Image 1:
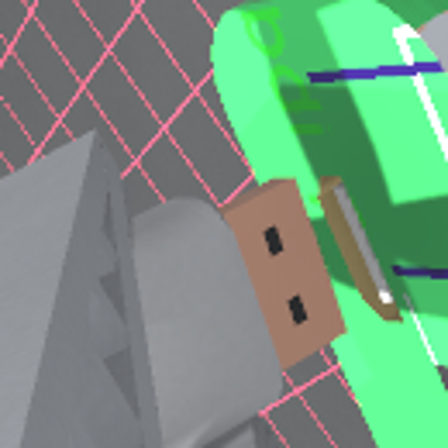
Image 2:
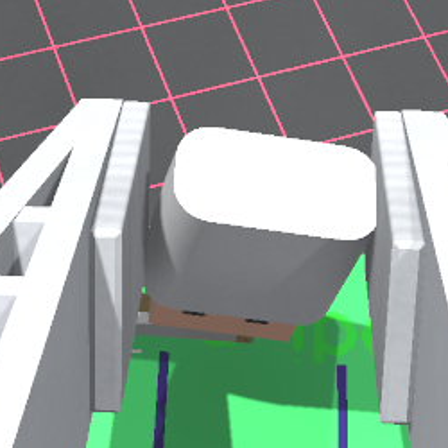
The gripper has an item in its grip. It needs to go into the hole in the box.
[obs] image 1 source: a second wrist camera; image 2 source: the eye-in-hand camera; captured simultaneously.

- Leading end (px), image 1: [306, 253]
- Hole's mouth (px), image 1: [356, 249]
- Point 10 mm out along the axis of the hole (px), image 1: [269, 308]
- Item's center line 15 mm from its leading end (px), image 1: [169, 330]
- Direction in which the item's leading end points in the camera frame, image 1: [0.78, -0.41, 0.46]
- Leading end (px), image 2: [219, 312]
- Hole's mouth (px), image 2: [184, 317]
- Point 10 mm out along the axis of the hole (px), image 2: [192, 268]
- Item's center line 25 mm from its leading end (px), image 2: [272, 196]
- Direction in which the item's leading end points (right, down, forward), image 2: [-0.19, 0.50, 0.85]
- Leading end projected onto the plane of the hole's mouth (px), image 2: [214, 340]
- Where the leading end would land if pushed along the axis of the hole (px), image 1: [358, 218]

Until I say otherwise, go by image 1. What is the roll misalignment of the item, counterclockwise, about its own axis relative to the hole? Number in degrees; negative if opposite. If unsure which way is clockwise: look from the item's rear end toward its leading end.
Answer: -0.6

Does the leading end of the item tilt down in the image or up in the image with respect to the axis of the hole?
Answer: Down

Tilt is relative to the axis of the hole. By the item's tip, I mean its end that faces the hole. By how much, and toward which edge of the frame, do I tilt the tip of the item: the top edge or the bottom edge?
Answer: 3.8° toward the top edge

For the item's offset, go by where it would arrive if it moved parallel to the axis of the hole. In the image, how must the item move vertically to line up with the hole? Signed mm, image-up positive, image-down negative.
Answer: -2.1 mm

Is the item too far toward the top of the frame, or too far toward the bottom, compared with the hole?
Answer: Too far toward the top

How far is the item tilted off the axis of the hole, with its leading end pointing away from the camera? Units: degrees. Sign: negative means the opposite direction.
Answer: 5.8

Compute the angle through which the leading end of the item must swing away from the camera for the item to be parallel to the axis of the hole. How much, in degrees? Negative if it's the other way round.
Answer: -5.8

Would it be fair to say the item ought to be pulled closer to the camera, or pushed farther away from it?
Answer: pushed

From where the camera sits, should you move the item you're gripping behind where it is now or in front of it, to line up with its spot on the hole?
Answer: Behind
